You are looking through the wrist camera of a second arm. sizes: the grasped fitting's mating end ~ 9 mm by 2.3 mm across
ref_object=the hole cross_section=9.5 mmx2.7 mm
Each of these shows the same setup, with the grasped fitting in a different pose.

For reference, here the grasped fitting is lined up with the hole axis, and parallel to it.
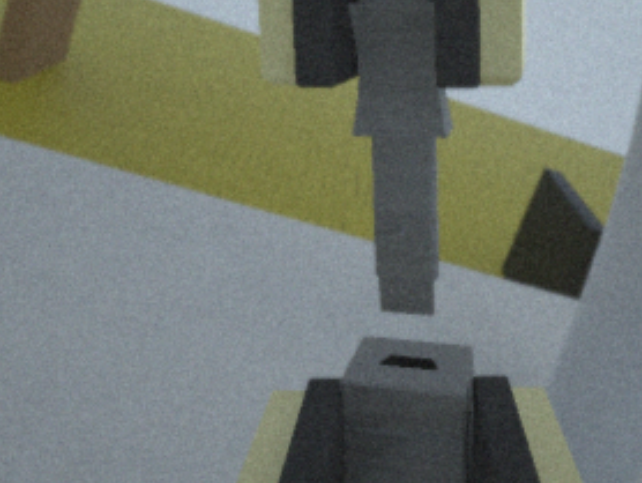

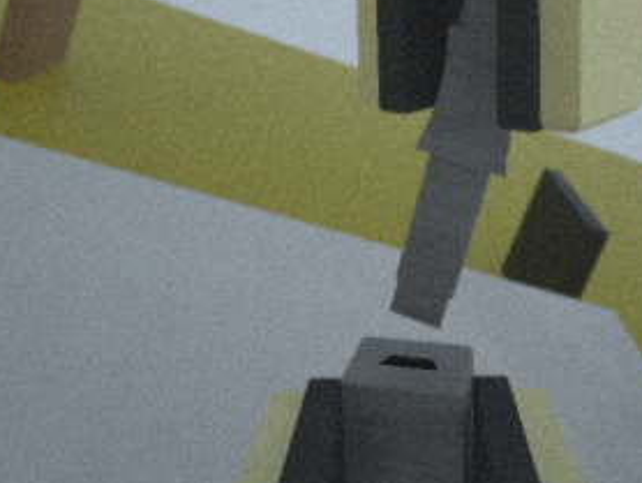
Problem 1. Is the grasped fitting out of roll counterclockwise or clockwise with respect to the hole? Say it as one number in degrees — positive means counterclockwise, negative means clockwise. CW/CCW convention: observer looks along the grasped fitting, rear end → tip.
-0.2
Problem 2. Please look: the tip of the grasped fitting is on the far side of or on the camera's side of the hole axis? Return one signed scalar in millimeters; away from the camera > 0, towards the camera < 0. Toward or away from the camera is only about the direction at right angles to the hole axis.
5
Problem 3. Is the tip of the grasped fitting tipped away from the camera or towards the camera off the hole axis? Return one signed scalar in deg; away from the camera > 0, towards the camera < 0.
4.5
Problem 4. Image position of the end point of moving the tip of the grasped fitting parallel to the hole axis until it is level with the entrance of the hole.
[416, 345]
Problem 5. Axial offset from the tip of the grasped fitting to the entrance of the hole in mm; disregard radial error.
5 mm

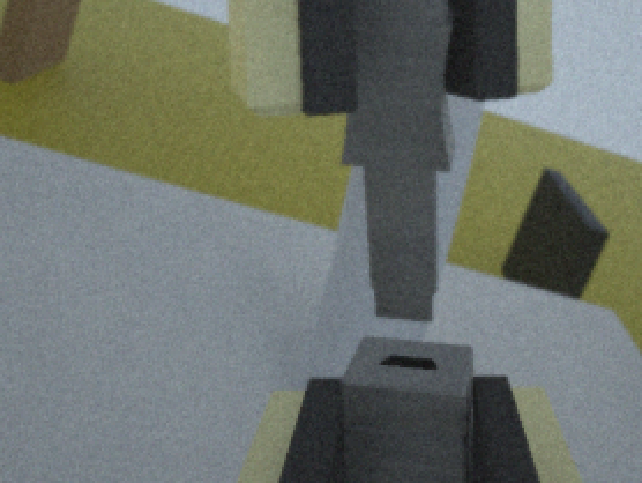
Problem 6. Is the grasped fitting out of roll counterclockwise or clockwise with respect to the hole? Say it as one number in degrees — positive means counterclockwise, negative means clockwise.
3.0
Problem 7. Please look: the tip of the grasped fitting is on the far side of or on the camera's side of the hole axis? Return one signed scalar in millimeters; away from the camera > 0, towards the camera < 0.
-3
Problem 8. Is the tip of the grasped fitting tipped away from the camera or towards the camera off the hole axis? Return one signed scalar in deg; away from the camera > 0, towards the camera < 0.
17.6
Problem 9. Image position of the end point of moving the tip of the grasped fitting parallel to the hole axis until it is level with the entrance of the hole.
[406, 374]
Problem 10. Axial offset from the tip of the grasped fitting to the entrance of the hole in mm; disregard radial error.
10 mm

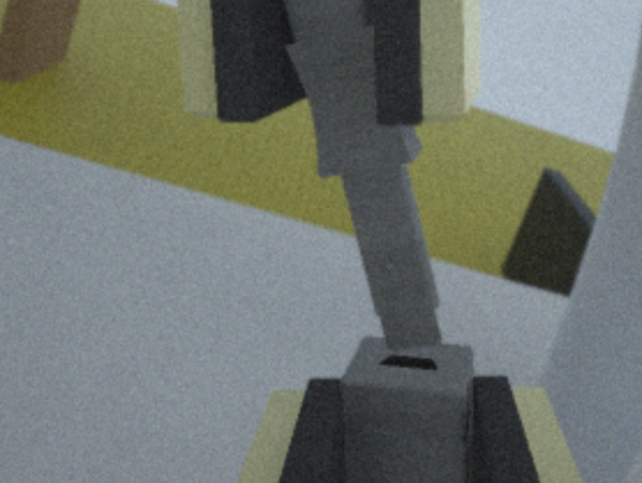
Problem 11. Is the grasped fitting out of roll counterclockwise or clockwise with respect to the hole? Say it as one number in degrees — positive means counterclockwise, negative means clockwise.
-0.7
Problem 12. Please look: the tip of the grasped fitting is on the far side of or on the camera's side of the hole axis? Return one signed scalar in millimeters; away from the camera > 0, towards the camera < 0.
-4
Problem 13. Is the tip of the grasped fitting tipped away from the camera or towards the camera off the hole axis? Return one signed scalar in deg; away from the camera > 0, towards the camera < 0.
-0.6
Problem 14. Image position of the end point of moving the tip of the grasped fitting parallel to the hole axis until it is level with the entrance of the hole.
[417, 378]
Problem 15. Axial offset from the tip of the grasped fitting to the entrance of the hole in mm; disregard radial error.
6 mm

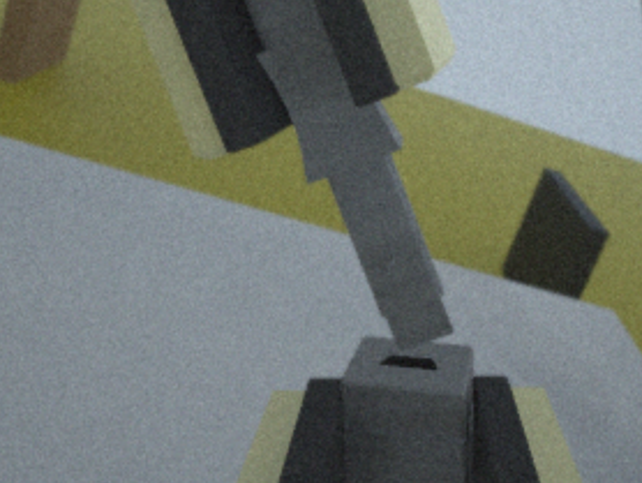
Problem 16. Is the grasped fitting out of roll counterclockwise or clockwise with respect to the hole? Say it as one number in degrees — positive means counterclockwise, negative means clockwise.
10.0
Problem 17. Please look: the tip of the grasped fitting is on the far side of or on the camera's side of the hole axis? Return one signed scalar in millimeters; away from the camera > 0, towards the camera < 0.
-5
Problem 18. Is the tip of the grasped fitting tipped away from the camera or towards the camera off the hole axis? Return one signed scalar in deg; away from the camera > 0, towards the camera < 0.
-3.1
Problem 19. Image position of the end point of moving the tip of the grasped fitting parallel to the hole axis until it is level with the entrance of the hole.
[428, 382]
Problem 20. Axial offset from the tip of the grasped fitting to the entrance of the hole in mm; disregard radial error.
7 mm
